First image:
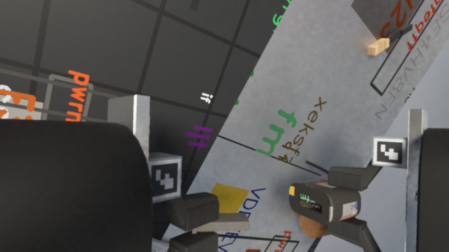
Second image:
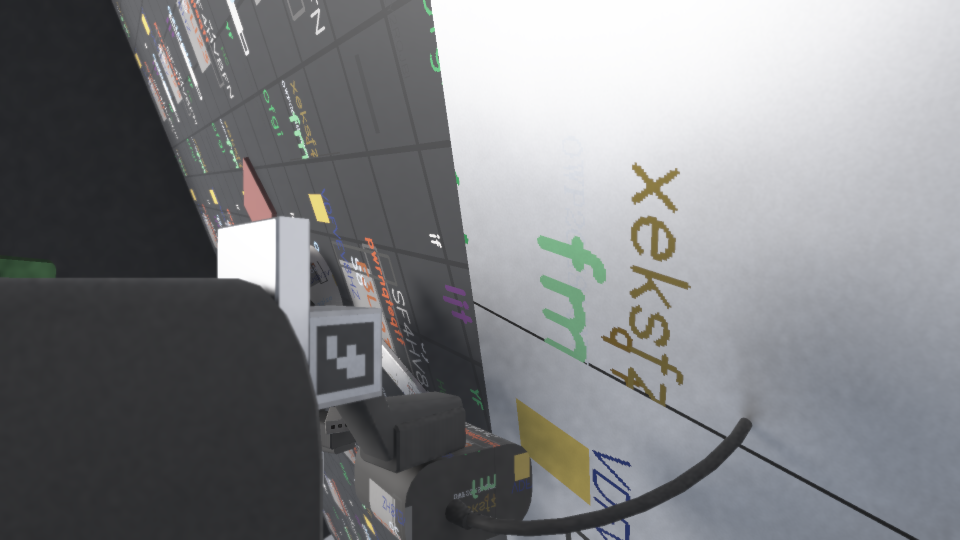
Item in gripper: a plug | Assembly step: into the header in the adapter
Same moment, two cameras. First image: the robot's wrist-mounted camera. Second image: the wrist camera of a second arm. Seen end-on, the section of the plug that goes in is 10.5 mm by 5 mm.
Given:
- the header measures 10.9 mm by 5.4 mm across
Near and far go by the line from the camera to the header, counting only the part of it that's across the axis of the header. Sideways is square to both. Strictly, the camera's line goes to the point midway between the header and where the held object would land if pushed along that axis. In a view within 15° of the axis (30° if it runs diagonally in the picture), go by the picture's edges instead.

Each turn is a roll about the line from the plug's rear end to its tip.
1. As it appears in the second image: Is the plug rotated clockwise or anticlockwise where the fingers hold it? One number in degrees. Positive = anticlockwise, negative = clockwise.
+5
